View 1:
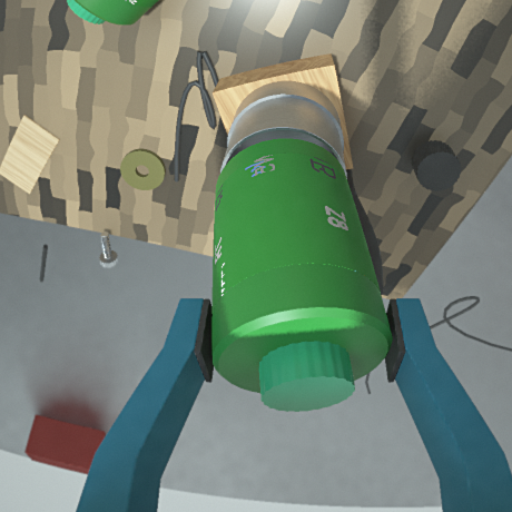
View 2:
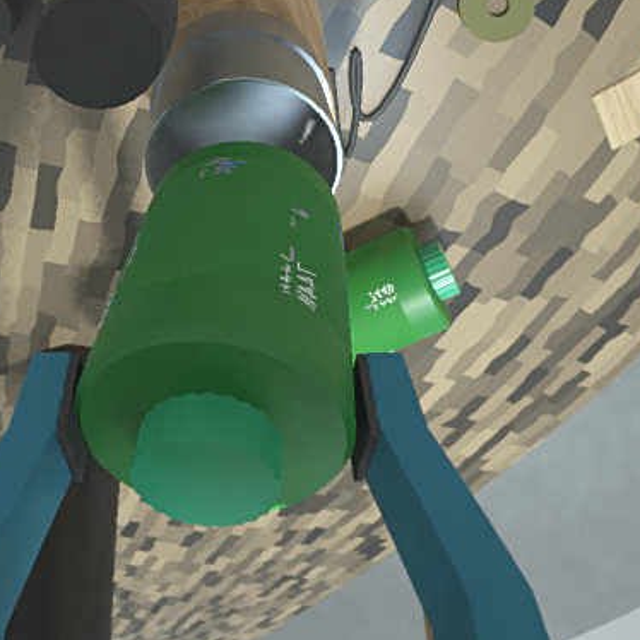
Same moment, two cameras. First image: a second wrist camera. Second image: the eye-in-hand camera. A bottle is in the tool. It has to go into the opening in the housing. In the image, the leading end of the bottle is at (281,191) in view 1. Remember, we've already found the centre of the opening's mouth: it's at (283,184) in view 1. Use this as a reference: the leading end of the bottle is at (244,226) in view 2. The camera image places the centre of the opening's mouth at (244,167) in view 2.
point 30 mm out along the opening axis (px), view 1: (281,218)
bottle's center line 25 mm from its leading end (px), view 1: (286,227)
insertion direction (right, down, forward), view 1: [0.00, -0.79, 0.61]
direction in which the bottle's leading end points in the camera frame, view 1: [-0.11, -0.85, 0.52]
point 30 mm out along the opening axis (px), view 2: (247,219)
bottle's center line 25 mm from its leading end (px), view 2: (238,269)
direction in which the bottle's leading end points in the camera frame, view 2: [0.11, -0.72, 0.69]
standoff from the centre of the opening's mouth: 20.8 mm
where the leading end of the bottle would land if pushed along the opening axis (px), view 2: (243,190)
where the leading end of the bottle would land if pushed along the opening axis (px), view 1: (282,169)

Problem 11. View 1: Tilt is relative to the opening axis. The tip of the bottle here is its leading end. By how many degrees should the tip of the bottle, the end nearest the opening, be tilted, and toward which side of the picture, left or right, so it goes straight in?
7.0° to the right

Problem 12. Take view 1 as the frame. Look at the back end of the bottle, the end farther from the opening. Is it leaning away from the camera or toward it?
Away

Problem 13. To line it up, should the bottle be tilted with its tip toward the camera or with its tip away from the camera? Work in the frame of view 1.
Tilt it 5.7° with its tip away from the camera.

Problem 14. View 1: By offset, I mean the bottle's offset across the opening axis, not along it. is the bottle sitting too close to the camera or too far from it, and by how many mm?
too close to the camera, 9.7 mm

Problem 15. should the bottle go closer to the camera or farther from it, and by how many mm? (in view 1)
farther from the camera, 9.7 mm

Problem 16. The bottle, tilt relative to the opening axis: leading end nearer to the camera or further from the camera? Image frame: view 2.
further

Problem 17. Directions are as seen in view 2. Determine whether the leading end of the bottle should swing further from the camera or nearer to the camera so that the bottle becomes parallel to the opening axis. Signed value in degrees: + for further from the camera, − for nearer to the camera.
-6.7
